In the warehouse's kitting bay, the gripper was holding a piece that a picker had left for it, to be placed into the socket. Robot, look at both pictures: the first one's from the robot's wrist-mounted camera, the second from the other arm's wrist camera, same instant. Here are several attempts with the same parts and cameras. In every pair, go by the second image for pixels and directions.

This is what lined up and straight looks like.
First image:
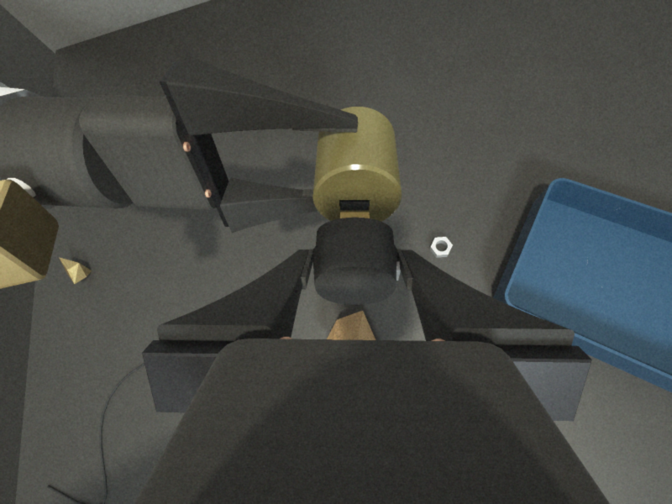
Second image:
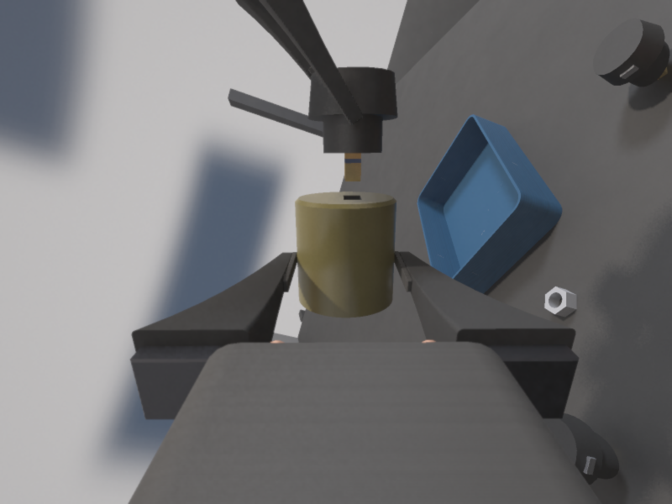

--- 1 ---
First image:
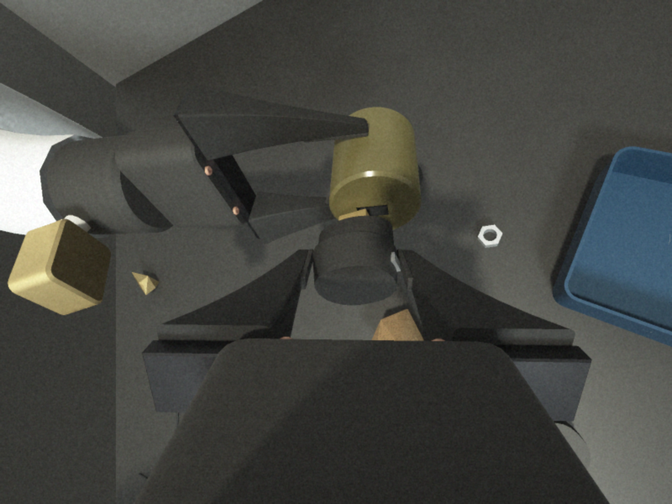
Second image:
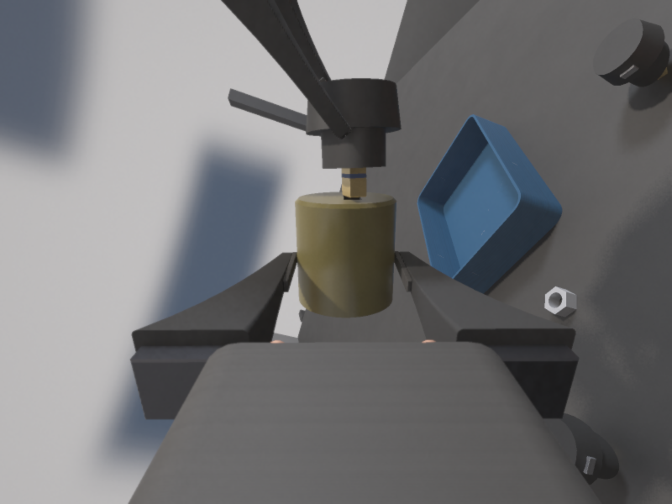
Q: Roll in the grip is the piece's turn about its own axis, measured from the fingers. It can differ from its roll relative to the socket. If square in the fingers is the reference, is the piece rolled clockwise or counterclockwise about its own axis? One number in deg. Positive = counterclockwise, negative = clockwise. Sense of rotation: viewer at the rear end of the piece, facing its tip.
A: 23

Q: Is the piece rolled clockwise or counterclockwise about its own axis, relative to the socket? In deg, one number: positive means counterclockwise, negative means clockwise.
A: 13

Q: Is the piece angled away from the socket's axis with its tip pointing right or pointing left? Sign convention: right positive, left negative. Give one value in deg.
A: 2

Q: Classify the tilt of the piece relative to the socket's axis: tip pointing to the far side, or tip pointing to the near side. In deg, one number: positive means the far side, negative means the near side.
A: -2
